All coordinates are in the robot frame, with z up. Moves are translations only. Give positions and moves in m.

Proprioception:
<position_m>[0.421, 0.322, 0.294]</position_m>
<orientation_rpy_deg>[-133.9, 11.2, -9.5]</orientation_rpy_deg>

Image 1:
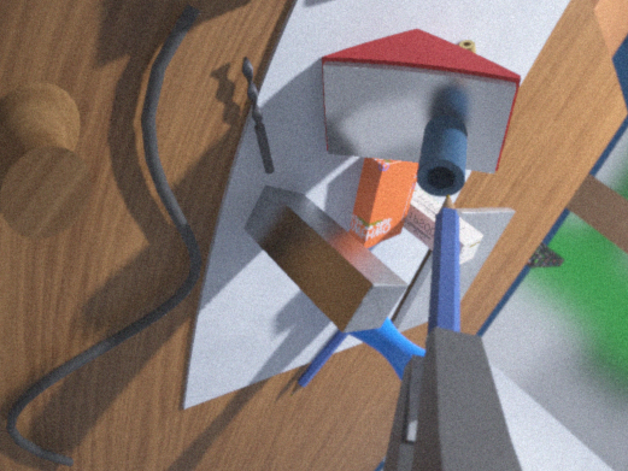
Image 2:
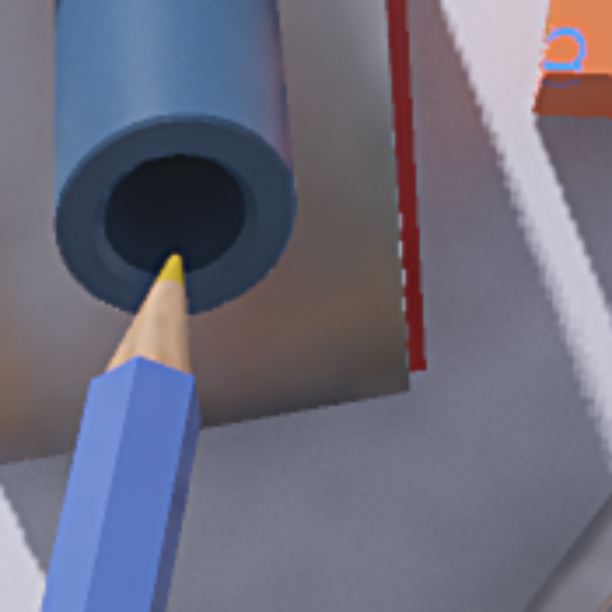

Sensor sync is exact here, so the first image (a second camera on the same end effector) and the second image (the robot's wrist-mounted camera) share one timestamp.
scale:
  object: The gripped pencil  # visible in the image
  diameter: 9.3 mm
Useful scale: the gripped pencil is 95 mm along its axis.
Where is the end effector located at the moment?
[0.421, 0.322, 0.294]
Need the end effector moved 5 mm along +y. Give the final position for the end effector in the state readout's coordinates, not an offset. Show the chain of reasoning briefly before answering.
Now at [0.421, 0.322, 0.294]
Move by [0.000, 0.005, 0.000]
x: 0.421 + 0.000 = 0.421
y: 0.322 + 0.005 = 0.327
z: 0.294 + 0.000 = 0.294
So: [0.421, 0.327, 0.294]
